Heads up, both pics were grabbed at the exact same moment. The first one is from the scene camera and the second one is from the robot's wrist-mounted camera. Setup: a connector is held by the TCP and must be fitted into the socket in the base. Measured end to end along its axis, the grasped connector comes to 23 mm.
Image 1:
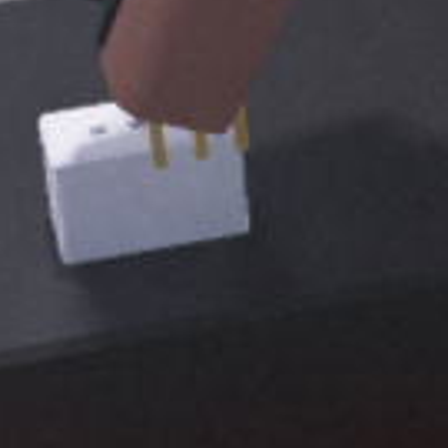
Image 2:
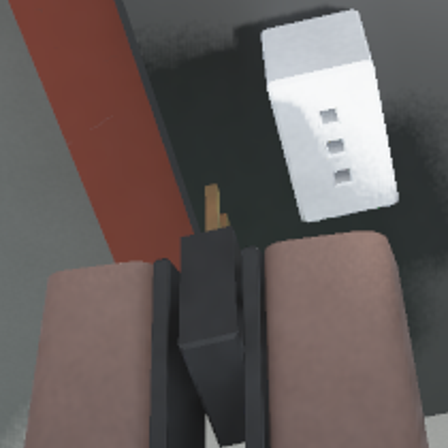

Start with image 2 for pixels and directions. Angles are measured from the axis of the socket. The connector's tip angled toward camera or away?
away

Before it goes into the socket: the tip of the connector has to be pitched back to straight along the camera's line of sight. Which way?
Toward the lens

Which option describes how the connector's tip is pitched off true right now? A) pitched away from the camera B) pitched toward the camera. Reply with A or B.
A

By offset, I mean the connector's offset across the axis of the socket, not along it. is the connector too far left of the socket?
yes

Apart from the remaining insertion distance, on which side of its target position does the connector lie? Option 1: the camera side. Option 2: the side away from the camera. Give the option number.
2

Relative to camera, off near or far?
Far

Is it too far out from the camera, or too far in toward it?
Too far out from the camera, 5.0 mm.
